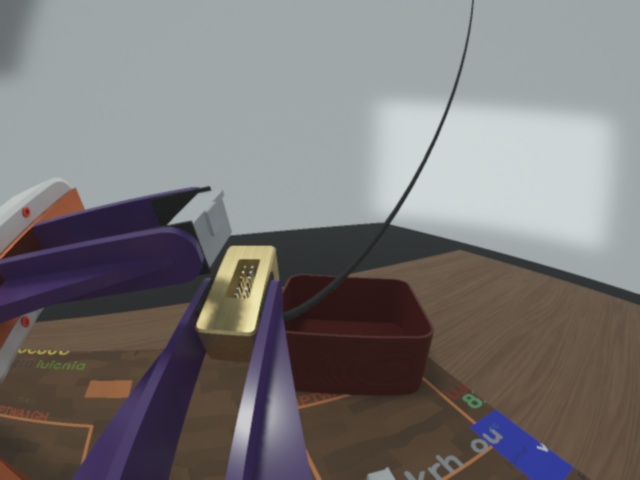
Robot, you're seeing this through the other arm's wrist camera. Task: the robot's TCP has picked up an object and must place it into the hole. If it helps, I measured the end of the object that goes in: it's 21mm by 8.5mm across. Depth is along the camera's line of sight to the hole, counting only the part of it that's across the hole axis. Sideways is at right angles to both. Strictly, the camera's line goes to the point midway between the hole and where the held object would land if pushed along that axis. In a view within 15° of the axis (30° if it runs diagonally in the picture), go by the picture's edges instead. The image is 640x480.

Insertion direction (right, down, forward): [0.00, 0.83, 0.56]
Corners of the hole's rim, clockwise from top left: [238, 258], [260, 259], [249, 298], [224, 297]
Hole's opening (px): [243, 277]
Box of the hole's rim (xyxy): [224, 258, 260, 298]
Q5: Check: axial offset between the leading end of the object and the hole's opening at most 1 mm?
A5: No
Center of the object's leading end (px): [210, 249]
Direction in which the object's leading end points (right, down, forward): [0.09, 0.82, 0.56]
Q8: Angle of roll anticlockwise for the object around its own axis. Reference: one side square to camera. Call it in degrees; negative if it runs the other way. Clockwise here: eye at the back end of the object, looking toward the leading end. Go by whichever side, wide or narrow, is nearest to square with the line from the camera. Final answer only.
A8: -36
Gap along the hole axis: 15.7 mm
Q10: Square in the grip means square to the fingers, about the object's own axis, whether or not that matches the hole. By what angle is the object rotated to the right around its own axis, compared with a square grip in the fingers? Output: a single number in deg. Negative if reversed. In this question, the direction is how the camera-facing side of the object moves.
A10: -14
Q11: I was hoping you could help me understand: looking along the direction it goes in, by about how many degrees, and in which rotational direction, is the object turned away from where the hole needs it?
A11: 6° clockwise
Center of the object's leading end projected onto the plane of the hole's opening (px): [220, 286]
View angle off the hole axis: 51 deg
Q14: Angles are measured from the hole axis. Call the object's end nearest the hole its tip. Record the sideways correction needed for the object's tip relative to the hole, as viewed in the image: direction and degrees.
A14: Left, 5°
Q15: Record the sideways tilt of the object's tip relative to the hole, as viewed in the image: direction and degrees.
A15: Right, 5°
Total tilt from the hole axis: 5 deg
